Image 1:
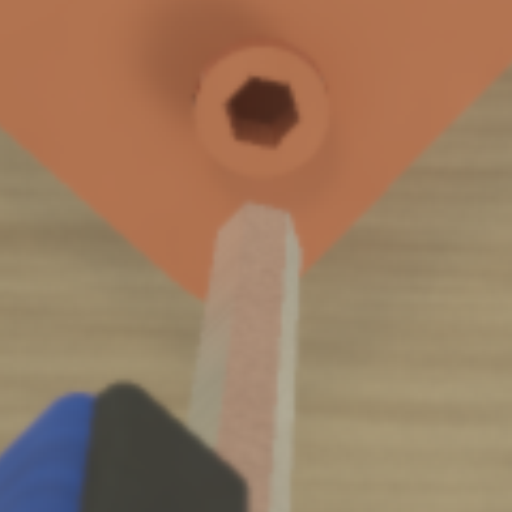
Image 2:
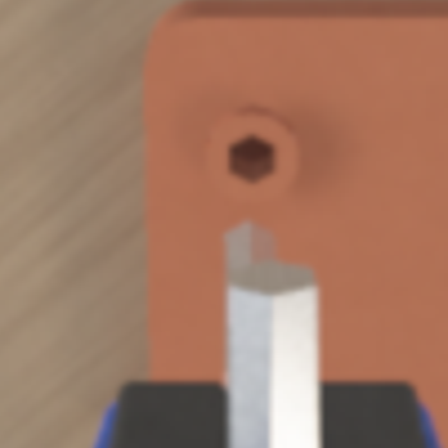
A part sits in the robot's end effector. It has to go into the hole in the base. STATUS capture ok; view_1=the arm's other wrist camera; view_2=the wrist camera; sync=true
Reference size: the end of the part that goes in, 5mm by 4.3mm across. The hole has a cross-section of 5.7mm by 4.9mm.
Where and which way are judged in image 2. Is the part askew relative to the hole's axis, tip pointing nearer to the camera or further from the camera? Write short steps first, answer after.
If it were straight, the part would be seen about 23° from end-on
It's seen about 21° from end-on
Its rear end leans 23 - 21 = 2° nearer to the camera, so its tip points further from the camera
Answer: Further

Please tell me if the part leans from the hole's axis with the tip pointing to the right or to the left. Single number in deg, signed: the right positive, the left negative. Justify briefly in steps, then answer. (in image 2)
Tip at [249, 245]
30 mm back along its center line: [257, 395]
If it were straight, that would be at [245, 414]
The difference has a component of 12.1 px to the right
At about 13.96 px/mm, that's 12.1 / 13.96 = 0.9 mm
Its rear end leans asin(0.9 / 30) = 2° that way, so its tip points to the left
Answer: -2

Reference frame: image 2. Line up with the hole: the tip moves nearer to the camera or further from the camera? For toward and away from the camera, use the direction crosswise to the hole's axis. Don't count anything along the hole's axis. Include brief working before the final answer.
Image 2: tip at [249, 245], hole at [252, 159]
Image 1: tip at [259, 239], hole at [262, 112]
Let g be the gap along the axis, d the offset away from image 2's camera, and s the offset to the right in image 2
s ≈ 0.0 mm
In image 2 it looks 7.7 mm out along the axis: 0.35 g + 0.94 d = 7.7
In image 1 it looks 7.4 mm out along the axis: 0.28 g - 0.63 d - 0.72 s = 7.4
Solving: g = 24.4 mm, d = -0.9 mm
Answer: Further
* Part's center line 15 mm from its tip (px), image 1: [249, 341]
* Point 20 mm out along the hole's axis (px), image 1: [268, 202]
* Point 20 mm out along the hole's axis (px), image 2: [250, 236]
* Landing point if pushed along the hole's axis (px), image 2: [252, 150]
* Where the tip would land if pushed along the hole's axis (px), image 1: [252, 122]

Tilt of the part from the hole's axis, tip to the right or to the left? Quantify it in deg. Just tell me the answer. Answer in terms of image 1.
Right, 3°
